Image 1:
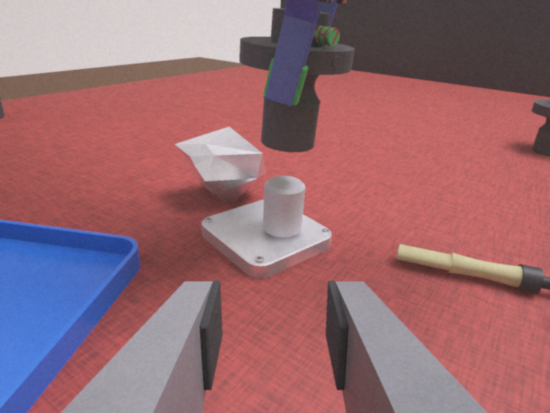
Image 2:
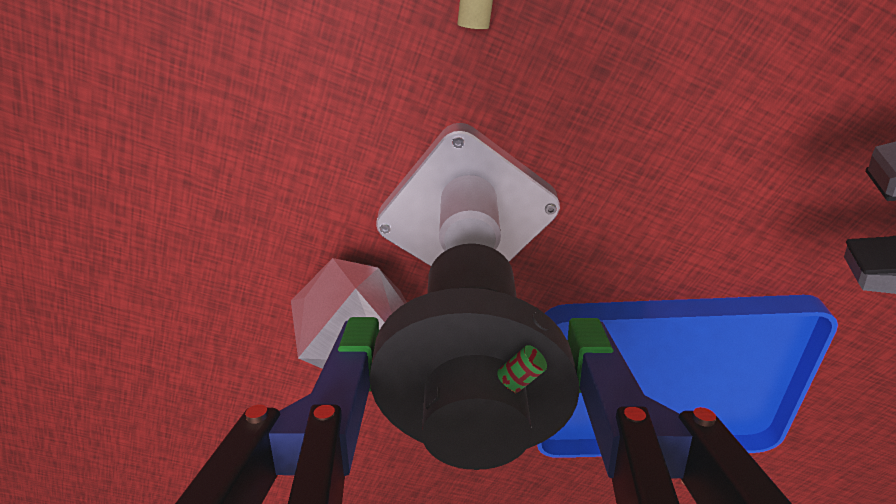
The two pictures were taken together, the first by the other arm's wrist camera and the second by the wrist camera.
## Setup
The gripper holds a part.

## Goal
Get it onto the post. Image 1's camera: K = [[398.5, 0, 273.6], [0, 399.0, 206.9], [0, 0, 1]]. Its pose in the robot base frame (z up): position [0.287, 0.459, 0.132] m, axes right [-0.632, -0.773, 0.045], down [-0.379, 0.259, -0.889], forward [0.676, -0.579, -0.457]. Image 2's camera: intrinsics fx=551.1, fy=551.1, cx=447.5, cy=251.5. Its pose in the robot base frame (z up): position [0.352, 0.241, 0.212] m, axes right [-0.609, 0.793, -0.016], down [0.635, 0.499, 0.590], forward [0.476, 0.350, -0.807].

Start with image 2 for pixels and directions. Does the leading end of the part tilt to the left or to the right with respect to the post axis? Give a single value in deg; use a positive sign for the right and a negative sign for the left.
0

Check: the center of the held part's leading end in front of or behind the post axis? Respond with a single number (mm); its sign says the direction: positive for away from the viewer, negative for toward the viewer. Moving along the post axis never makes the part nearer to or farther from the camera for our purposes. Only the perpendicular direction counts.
0.0

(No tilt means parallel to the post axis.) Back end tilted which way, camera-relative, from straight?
Toward the camera.

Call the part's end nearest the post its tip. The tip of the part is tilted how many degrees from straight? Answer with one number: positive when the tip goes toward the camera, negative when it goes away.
-2°
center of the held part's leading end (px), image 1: (287, 143)
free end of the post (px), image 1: (285, 182)
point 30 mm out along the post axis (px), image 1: (288, 131)
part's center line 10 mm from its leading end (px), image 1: (289, 125)
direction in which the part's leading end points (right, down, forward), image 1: [-0.09, 0.88, 0.47]
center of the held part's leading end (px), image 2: (470, 278)
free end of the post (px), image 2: (470, 239)
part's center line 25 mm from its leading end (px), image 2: (472, 327)
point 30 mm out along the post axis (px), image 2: (471, 291)
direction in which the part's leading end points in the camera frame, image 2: [0.01, -0.56, 0.83]
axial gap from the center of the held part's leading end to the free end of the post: 23.3 mm
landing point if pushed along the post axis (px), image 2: (469, 240)
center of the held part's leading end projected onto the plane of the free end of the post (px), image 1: (284, 182)

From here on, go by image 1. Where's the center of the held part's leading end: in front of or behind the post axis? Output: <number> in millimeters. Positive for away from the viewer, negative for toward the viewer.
0.1
